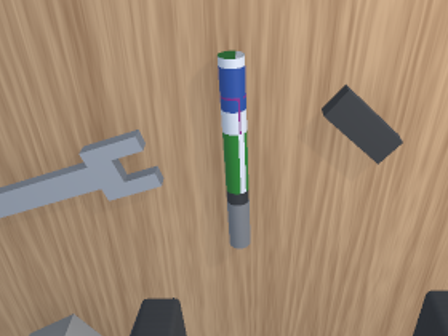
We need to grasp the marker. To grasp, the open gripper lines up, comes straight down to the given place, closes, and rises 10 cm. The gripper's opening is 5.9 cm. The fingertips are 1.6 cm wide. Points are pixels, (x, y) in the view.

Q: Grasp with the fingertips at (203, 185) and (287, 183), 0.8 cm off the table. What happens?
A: It's held firmly, and lifts cleanly.
